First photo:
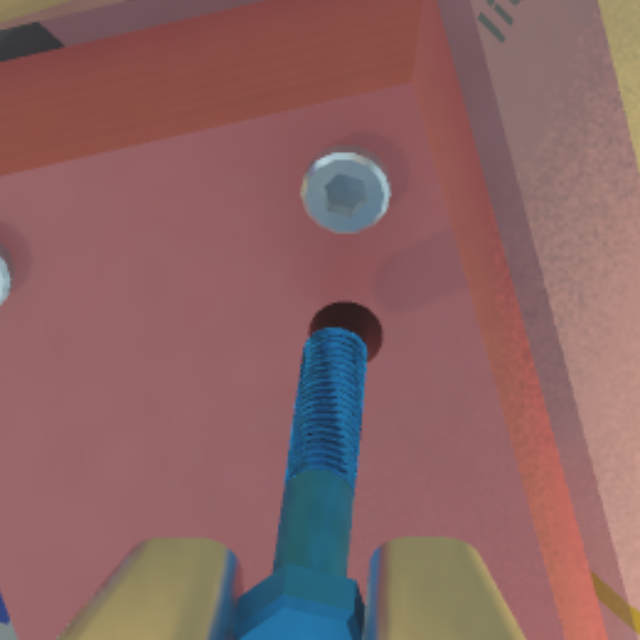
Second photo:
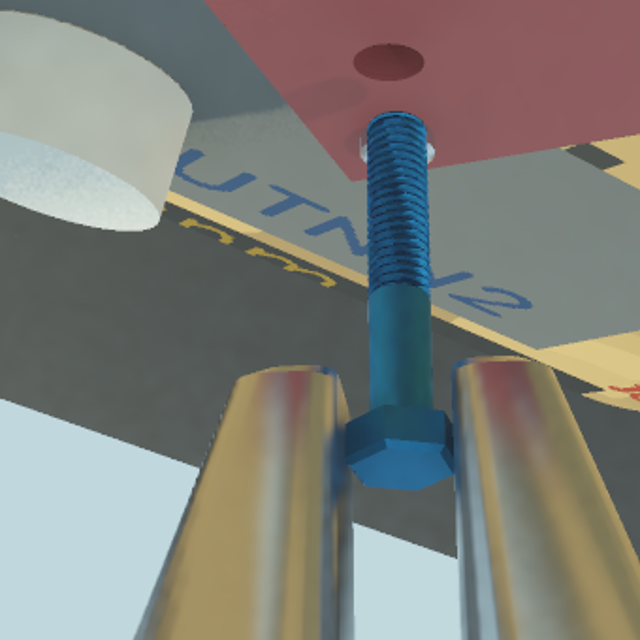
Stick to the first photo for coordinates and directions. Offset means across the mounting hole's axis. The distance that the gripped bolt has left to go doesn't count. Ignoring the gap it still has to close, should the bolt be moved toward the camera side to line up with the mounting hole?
No
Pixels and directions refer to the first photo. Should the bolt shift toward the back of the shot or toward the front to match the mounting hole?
Toward the back
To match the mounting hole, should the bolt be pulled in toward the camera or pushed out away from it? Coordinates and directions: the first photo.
Pushed out
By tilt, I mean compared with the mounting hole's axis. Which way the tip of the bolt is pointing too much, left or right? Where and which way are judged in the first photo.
It points too much to the left.
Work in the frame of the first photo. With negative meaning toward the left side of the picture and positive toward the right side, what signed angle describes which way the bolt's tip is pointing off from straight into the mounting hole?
-2°
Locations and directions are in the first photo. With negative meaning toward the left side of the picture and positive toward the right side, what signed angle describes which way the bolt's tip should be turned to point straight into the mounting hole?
+2°
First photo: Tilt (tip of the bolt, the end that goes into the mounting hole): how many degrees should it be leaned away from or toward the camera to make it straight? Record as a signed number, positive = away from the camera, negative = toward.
9°
